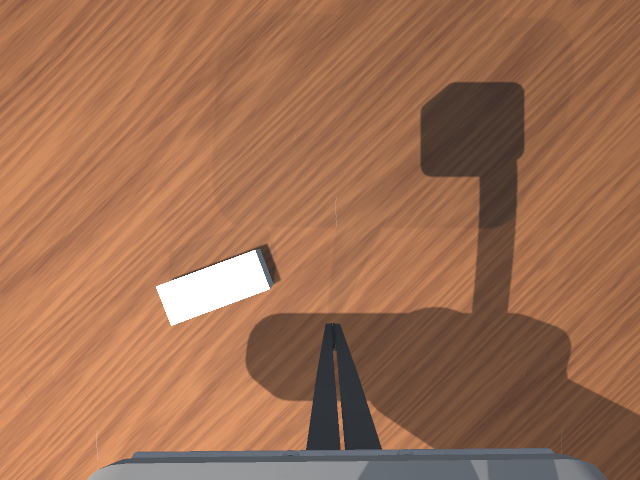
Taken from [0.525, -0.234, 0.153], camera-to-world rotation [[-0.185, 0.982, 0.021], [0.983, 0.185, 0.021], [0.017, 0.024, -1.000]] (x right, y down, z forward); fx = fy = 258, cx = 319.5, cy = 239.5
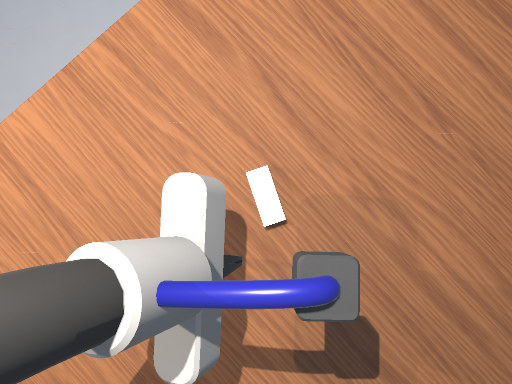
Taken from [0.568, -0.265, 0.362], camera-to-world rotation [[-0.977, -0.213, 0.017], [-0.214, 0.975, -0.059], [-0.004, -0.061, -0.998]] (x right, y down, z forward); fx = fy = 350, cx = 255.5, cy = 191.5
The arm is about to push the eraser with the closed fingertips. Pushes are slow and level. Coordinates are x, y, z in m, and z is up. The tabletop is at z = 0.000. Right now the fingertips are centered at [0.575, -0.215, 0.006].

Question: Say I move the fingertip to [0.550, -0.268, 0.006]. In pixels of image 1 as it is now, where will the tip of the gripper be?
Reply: [248, 267]

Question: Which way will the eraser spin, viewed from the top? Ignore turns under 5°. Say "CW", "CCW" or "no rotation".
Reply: CCW

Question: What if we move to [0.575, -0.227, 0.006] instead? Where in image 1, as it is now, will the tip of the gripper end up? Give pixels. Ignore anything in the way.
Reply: [311, 322]
